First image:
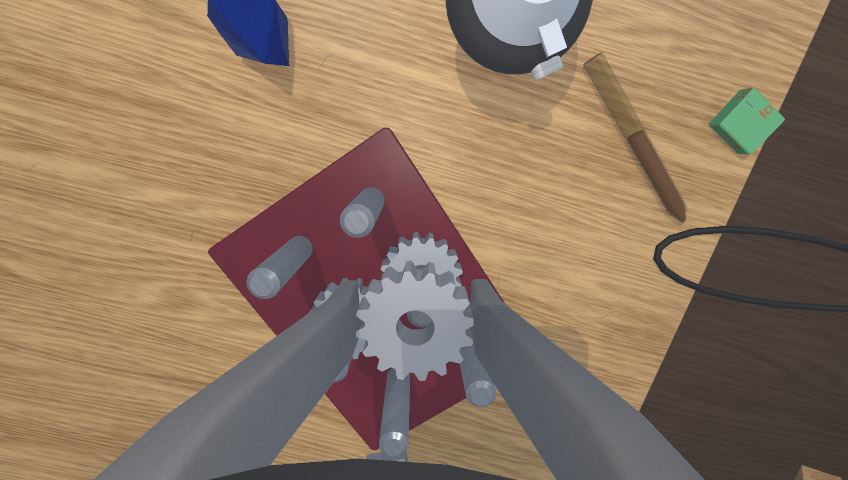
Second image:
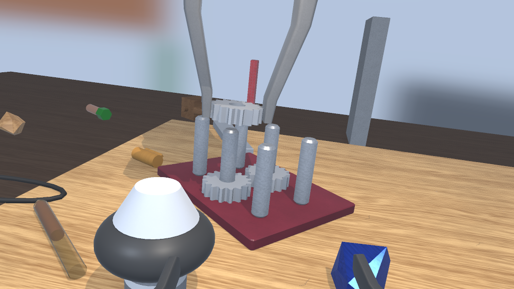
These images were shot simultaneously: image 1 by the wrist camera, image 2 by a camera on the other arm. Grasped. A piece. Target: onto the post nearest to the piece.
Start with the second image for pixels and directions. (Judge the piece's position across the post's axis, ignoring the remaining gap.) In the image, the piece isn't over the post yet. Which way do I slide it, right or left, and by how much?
Left, 2.9 mm
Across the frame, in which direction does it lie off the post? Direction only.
right
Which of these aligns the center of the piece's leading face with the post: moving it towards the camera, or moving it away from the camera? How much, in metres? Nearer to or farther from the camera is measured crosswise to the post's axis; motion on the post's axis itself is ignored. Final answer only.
Away, 0.0046 m
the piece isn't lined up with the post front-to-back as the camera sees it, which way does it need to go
back, away from the camera
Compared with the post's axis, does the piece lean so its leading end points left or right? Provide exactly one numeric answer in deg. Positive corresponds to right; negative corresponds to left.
-2
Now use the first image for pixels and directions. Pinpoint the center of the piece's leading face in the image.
[416, 313]
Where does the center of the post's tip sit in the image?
[422, 314]
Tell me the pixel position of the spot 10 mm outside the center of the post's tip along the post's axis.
[423, 325]
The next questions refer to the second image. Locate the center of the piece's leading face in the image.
[235, 119]
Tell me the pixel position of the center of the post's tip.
[231, 128]
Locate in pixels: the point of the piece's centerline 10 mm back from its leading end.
[237, 107]
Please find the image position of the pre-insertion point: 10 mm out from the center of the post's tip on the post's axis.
[232, 117]
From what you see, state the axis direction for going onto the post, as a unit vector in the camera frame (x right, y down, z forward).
[-0.10, 0.95, 0.29]
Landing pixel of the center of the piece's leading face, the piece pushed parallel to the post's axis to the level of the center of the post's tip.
[234, 130]
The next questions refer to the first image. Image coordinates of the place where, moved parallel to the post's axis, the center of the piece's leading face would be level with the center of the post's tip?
[416, 303]
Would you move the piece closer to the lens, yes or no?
No
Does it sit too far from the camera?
No.
